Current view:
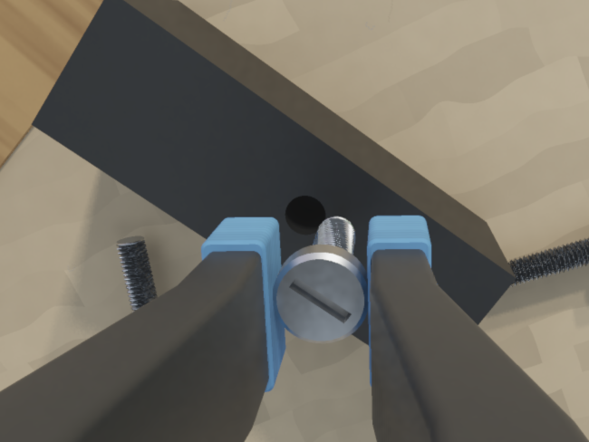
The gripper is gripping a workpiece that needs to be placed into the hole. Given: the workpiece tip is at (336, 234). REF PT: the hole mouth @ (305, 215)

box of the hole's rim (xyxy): [285, 195, 325, 234]
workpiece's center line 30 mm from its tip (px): (324, 284)
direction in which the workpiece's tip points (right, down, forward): [-0.01, -0.29, 0.96]
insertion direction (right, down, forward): [-0.01, -0.29, 0.96]
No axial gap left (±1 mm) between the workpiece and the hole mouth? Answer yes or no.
no
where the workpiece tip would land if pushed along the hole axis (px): (339, 221)
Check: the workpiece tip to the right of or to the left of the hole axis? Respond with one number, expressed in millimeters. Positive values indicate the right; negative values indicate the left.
7.5
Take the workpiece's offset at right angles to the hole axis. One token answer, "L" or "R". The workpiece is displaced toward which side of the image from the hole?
R
